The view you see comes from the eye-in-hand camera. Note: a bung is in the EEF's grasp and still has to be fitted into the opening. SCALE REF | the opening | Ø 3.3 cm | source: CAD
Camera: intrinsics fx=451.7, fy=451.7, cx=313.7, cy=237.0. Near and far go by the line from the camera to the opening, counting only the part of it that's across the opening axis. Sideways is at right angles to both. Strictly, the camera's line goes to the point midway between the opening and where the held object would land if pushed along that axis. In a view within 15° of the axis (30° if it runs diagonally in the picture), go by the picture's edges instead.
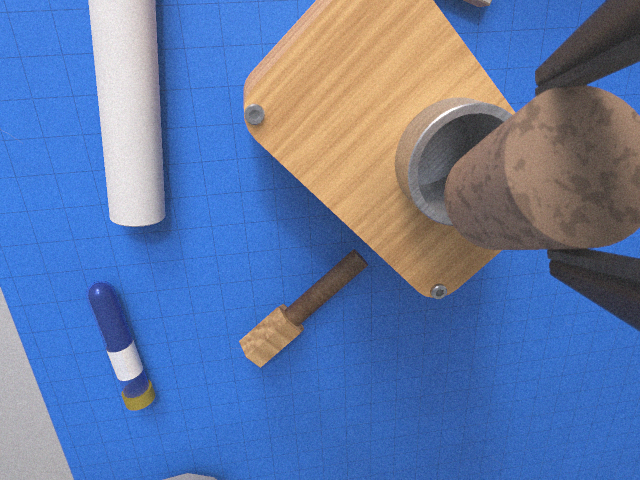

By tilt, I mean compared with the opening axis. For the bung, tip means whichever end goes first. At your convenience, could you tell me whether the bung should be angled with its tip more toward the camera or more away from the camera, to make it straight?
Toward
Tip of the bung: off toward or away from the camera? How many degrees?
Away, 17°
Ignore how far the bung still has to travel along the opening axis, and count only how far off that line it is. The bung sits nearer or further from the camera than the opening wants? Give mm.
Further, 4.5 mm.
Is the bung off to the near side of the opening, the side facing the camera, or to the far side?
far
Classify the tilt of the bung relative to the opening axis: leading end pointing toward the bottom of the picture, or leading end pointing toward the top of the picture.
Down
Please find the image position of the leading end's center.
(494,197)
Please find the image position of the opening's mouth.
(469,168)
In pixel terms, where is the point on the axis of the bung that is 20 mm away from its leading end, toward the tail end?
(535,182)
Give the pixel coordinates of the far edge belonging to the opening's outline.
(507,191)
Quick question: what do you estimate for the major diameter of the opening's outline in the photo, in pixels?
113
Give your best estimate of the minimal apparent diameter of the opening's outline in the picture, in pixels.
93
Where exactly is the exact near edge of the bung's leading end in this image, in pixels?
(447,176)
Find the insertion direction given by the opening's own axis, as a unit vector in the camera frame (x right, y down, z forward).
[-0.14, -0.40, 0.91]
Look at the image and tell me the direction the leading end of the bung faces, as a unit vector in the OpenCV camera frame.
[-0.10, 0.10, 0.99]
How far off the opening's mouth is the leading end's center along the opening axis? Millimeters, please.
13.2 mm
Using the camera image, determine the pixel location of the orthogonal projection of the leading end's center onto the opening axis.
(490,180)
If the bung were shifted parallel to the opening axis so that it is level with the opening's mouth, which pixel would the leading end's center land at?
(473,184)
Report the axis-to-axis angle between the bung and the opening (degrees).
29
